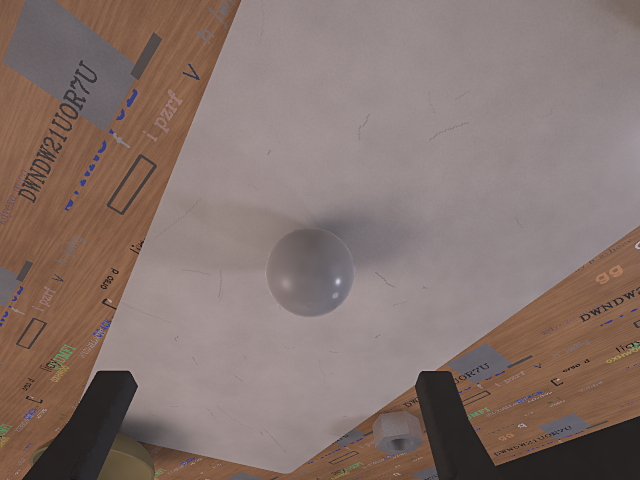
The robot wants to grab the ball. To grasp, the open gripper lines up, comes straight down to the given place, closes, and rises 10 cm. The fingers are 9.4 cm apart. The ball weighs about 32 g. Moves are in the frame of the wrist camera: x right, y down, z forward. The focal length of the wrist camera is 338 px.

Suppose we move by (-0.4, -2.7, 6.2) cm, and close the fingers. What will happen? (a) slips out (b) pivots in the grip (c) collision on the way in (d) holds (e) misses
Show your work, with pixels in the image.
Open fingertips: (193, 276) and (374, 278)
Their height above the table: 2.6 cm
Way in: clear.
The fingers overlap it by 2.0 cm from their tips.
Width at the pads: 4.5 cm
Once gripped, the pads press on it about 10° from head-on.
Weight: about 32 g
Center of mass: (310, 271), 0.1 cm horizontally from the middle of where it's gripped
The pads can hold that.
Answer: d
